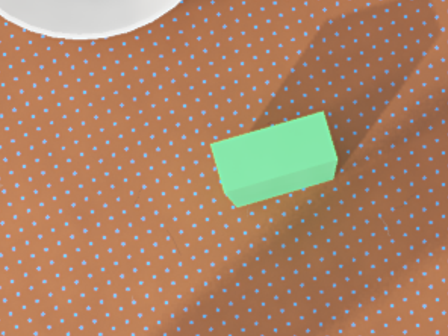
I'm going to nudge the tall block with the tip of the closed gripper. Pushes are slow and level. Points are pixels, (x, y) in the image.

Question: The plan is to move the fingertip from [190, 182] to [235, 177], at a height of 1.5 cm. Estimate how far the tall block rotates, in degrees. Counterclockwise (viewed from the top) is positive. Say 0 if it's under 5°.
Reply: 0
